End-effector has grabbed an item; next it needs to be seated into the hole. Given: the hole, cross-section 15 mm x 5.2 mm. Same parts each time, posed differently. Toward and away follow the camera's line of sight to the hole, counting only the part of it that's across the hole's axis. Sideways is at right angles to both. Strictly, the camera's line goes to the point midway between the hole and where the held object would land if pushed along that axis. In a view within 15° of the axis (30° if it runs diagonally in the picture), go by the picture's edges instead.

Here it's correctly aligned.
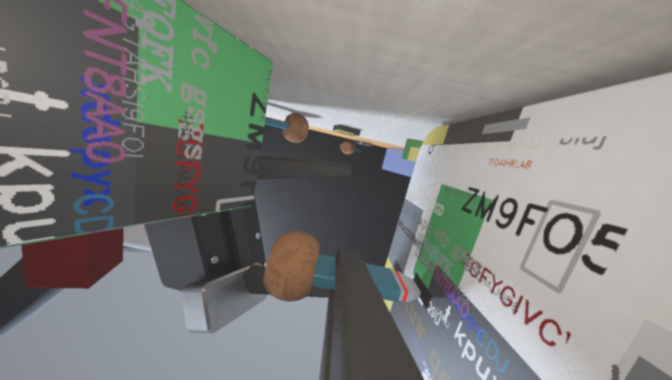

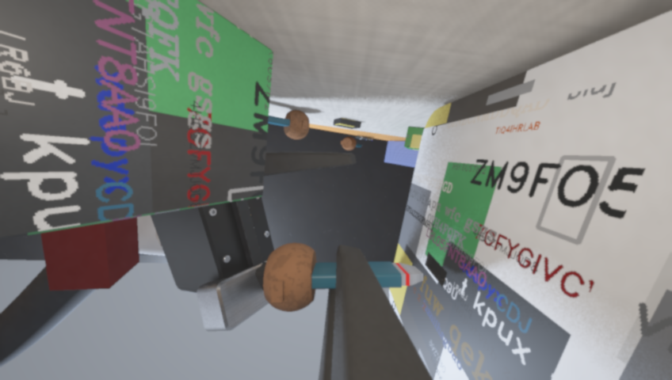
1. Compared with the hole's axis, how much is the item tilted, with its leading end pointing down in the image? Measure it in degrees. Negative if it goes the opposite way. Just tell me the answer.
-8
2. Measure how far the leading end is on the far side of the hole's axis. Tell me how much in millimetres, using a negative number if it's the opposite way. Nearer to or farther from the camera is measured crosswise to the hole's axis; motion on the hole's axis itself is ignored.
-0.7
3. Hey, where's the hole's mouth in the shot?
x=434, y=268
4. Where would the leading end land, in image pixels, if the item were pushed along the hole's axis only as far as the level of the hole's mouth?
x=435, y=275

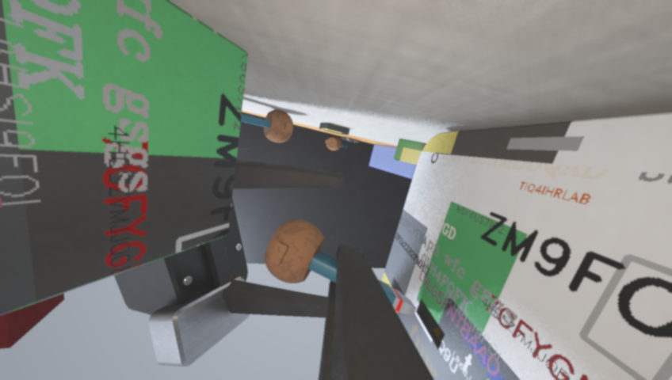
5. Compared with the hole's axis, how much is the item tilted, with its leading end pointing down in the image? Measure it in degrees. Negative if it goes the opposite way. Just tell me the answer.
18
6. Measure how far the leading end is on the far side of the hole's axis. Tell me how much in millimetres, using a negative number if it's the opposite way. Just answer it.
4.6
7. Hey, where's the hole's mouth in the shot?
x=428, y=321
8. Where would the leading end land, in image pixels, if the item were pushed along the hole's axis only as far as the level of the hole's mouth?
x=420, y=308

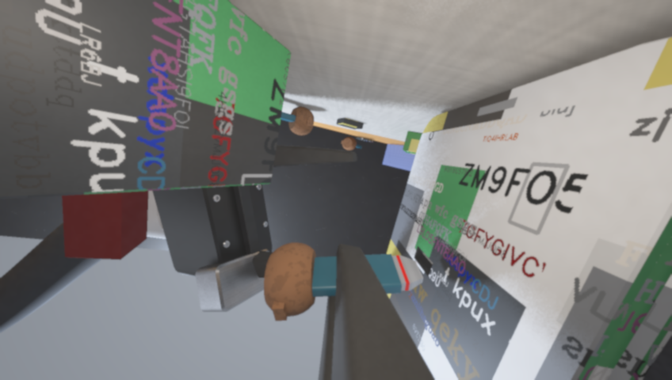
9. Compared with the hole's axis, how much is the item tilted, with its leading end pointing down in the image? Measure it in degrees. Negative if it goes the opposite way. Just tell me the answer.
-14
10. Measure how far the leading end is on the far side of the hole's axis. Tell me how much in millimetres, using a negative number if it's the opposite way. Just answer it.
-9.3
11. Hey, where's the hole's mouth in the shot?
x=422, y=260
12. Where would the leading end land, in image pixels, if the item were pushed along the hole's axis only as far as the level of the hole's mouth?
x=433, y=274

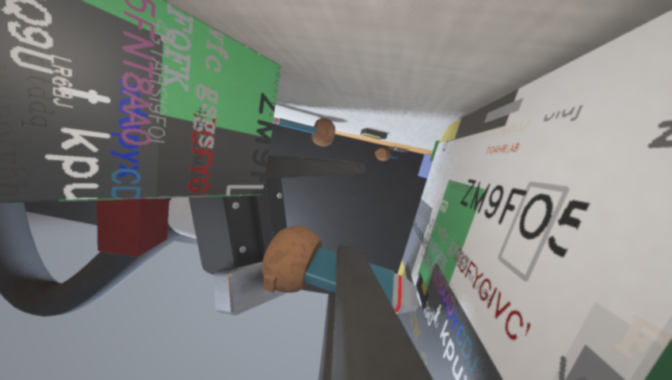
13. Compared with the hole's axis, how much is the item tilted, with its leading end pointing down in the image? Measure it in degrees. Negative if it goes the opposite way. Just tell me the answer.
1
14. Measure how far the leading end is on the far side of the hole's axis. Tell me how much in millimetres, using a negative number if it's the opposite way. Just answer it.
-1.2
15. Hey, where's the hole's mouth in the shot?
x=421, y=289
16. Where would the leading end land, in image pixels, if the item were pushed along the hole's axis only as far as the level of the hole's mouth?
x=421, y=299

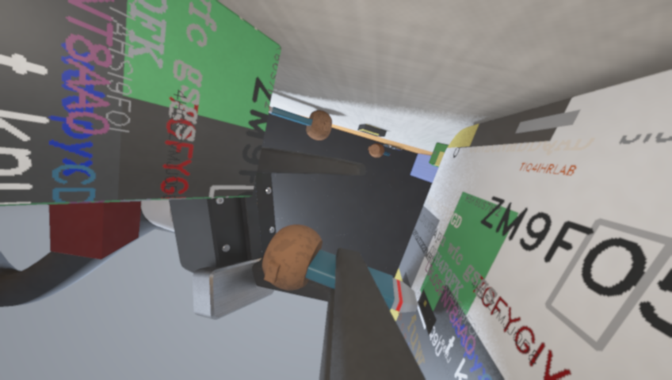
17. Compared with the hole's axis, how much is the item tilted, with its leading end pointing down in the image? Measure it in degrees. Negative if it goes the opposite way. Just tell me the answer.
2
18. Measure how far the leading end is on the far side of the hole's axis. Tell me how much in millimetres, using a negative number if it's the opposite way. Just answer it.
5.4
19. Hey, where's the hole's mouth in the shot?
x=425, y=310
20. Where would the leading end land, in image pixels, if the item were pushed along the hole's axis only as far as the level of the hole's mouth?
x=420, y=302

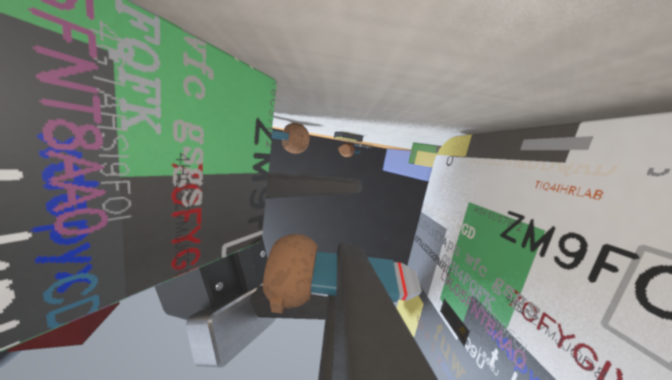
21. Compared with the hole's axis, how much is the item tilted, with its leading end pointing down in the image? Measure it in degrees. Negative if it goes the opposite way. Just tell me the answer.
-1
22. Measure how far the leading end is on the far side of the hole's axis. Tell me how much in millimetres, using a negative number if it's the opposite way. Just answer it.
3.6
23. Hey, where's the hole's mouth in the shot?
x=453, y=320
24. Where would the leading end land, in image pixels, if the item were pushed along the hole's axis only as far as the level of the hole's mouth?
x=444, y=286

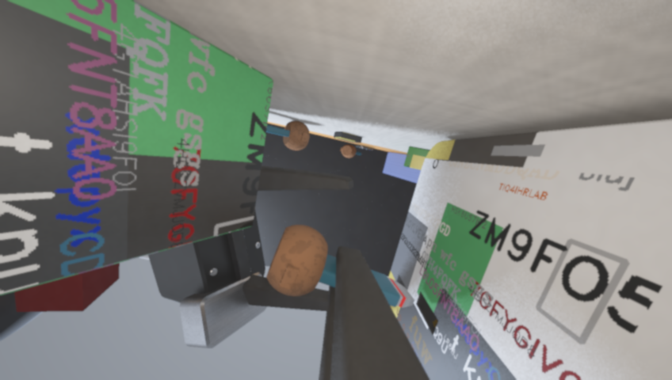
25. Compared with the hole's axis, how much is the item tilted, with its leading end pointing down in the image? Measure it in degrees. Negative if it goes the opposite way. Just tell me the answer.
6
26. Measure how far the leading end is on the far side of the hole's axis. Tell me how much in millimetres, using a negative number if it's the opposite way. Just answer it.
5.7
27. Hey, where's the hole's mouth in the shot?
x=426, y=311
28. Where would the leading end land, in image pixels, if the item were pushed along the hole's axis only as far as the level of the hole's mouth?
x=419, y=298
